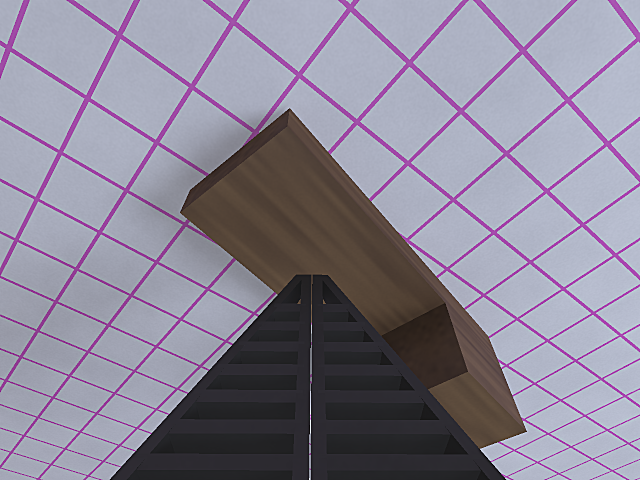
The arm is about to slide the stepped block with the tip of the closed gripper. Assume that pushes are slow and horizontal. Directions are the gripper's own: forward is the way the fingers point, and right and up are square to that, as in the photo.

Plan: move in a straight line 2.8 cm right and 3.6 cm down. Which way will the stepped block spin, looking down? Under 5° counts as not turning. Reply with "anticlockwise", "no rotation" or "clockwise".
no rotation

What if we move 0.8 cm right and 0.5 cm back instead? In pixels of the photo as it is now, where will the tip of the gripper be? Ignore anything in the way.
[343, 297]
